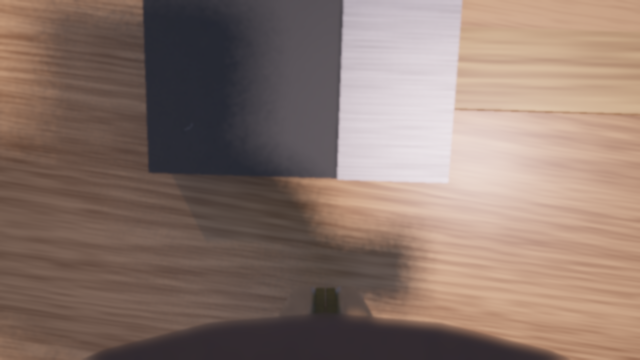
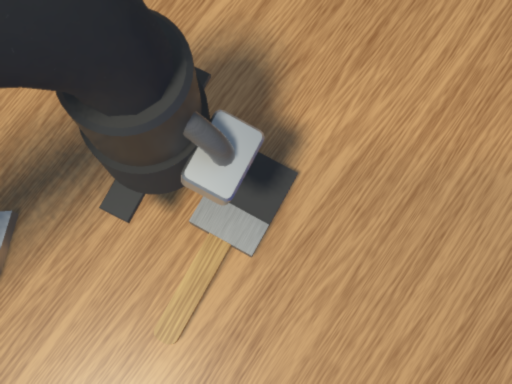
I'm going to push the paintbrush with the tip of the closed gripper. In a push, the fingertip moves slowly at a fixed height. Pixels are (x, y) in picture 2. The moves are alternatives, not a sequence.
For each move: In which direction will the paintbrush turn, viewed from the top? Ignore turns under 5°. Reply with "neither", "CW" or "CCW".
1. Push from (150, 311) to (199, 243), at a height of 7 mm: neither
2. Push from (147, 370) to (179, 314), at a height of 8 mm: neither
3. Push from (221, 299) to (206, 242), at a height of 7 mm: CW
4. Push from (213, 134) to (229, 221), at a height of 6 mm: CW
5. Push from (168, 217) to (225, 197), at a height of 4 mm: CW
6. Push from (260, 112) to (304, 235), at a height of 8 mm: CW
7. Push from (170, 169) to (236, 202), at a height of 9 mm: CW
